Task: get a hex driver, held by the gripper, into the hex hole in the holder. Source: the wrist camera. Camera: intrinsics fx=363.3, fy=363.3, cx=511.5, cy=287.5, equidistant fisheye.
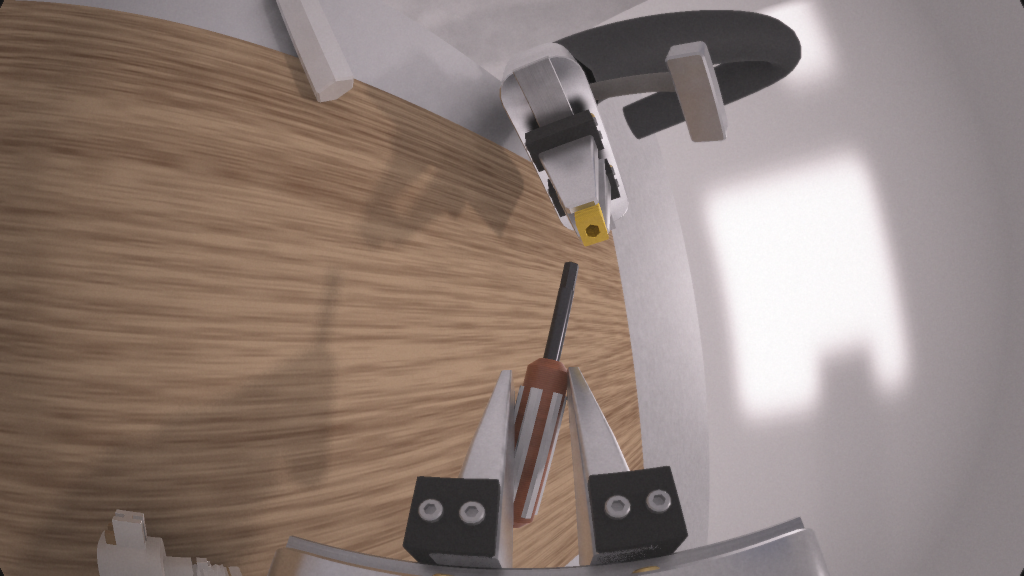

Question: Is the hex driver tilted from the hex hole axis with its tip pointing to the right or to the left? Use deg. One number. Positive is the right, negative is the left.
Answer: +16
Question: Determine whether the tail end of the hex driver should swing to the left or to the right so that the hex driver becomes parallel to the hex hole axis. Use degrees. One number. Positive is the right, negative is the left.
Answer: +16
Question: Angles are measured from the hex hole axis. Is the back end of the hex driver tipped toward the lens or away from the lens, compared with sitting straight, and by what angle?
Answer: Away from the lens, 30°
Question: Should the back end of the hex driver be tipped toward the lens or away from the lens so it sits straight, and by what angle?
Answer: Toward the lens, 30°
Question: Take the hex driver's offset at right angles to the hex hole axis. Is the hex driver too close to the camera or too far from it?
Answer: Too far
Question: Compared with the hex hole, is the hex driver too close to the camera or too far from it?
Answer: Too far
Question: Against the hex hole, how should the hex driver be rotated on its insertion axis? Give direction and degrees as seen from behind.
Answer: Anticlockwise 14°
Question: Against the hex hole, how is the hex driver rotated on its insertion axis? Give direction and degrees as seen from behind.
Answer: Clockwise 14°
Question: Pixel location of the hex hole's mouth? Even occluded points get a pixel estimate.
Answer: x=592, y=231
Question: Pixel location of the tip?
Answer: x=571, y=264
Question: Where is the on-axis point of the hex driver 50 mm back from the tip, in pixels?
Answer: x=539, y=408
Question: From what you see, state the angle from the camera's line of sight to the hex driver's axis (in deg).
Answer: 66°
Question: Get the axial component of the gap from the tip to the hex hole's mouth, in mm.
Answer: 18.9 mm
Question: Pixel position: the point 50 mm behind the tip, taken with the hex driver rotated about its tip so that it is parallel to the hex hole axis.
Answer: x=578, y=379
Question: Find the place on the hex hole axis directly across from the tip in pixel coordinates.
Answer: x=597, y=257
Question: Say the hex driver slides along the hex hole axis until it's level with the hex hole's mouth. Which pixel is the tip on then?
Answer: x=569, y=237
